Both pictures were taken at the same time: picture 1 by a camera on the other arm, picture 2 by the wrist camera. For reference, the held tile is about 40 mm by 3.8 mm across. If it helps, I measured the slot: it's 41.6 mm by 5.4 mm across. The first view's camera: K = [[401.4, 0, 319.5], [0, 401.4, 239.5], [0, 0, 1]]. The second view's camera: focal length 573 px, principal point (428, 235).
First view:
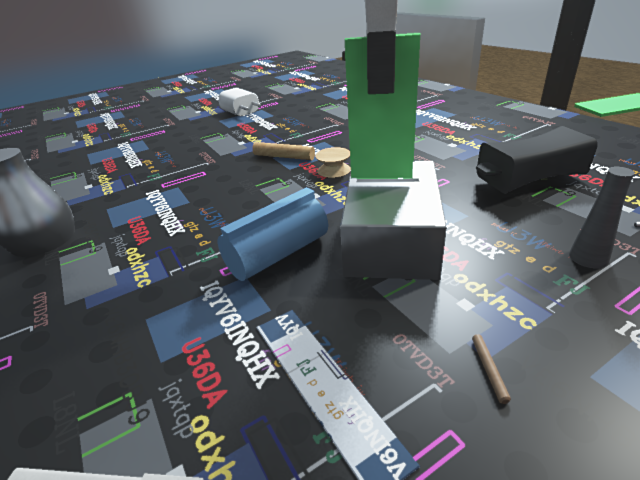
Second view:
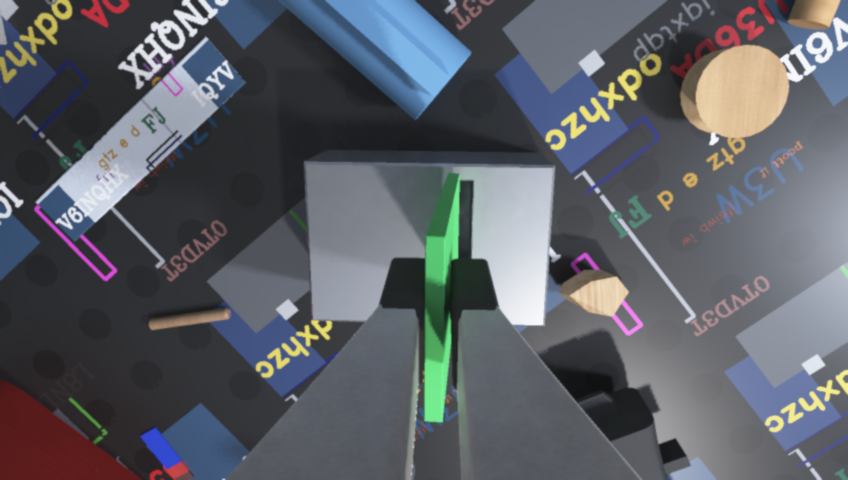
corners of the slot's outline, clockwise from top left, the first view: (357, 178), (419, 178), (419, 182), (356, 182)
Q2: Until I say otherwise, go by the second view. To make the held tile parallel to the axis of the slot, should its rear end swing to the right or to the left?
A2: right
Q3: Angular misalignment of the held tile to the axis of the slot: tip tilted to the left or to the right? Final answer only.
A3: right
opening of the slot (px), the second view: (463, 239)
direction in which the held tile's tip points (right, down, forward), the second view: [0.08, -0.25, 0.97]
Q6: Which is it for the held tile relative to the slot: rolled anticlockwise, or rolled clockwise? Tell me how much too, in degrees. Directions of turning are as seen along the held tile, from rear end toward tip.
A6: 0°
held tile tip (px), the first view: (381, 177)
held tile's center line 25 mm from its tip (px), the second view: (449, 251)
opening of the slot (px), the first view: (387, 180)
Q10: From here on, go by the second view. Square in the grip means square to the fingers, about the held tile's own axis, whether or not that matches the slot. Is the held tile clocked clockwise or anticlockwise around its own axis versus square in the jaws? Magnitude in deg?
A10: 0°
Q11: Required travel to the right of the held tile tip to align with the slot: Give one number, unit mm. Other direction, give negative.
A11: +4.0
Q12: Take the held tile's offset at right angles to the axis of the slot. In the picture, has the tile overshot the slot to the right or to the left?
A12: It has overshot to the left.
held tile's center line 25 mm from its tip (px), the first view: (381, 141)
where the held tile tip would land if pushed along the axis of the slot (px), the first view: (381, 183)
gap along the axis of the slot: 4.4 mm
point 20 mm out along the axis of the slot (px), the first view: (388, 152)
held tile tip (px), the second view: (452, 231)
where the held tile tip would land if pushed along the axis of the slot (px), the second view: (452, 228)
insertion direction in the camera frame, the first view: [0.08, 0.82, 0.57]
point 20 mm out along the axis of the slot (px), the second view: (465, 255)
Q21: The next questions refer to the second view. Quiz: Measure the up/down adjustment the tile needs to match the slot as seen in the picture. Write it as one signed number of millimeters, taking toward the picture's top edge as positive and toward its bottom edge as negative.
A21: -3.9 mm
